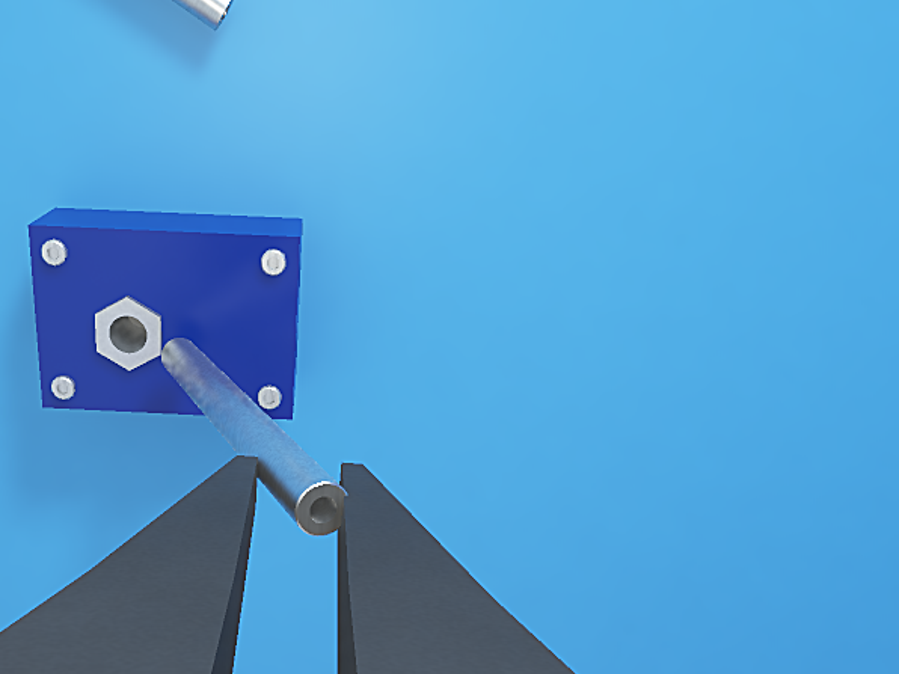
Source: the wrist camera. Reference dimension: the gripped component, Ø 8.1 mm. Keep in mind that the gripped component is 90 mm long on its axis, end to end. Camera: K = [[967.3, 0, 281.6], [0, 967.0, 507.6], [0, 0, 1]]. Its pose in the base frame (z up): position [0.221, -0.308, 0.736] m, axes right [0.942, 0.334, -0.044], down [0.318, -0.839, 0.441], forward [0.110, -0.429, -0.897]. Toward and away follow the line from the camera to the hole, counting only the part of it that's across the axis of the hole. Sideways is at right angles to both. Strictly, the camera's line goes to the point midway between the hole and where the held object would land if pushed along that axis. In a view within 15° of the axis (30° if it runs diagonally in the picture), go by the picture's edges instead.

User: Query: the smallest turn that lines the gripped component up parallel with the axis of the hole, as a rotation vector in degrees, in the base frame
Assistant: [10, -18, 0]

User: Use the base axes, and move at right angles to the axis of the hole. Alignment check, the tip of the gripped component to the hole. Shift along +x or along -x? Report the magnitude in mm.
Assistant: 12.6 mm -x

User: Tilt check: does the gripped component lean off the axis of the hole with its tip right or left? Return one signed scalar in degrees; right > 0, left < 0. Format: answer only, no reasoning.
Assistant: -16

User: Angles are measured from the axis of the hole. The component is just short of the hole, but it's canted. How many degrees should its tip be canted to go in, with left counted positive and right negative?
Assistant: -16°

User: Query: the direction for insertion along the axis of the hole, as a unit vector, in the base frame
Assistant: [0.00, 0.00, -1.00]

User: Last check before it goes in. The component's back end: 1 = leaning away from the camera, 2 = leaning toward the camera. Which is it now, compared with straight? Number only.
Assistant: 2

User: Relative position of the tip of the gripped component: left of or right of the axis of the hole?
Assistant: Right

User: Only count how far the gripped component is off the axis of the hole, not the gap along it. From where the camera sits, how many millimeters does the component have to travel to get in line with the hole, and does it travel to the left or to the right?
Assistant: 12.0 mm, to the left
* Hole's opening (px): (128, 334)
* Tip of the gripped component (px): (179, 355)
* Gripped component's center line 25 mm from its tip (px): (207, 385)
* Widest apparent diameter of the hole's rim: 39 px
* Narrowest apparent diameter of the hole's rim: 36 px
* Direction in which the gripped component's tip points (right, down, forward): [-0.31, -0.37, 0.87]
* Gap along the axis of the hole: 7.1 mm
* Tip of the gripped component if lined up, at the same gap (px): (122, 343)
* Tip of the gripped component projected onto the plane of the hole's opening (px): (183, 346)
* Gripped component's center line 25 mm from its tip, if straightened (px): (161, 394)
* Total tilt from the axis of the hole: 21°
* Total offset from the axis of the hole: 12.7 mm
